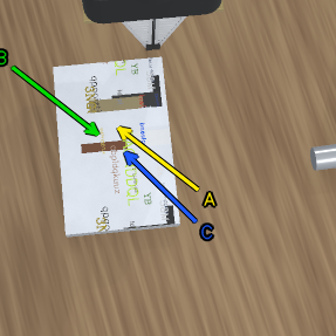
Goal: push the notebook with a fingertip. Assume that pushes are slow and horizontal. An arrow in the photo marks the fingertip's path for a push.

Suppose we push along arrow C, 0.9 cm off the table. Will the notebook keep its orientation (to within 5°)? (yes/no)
no
